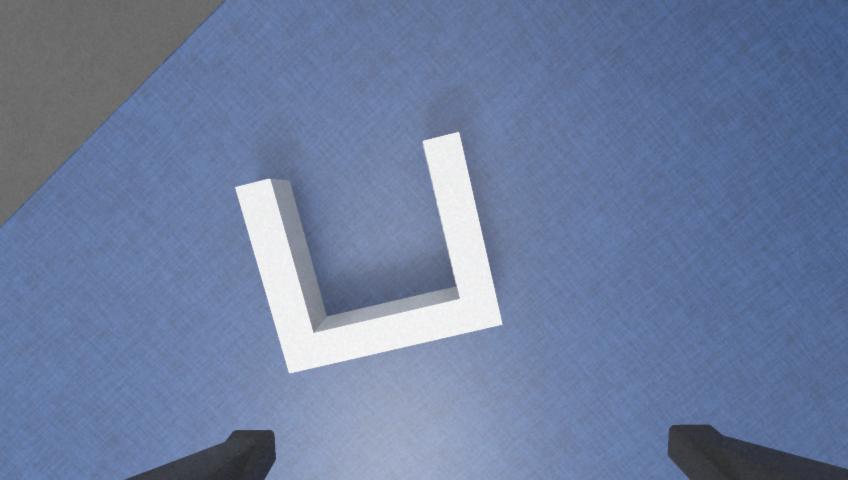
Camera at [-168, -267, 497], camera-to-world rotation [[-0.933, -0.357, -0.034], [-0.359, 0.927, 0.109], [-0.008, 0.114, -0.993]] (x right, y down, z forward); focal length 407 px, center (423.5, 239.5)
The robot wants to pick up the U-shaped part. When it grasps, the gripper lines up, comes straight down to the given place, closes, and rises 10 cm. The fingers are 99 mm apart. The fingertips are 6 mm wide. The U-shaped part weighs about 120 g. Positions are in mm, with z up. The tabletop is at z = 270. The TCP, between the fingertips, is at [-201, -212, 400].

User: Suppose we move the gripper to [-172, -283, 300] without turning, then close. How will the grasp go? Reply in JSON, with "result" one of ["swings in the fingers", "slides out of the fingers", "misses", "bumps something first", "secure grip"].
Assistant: {"result": "misses"}
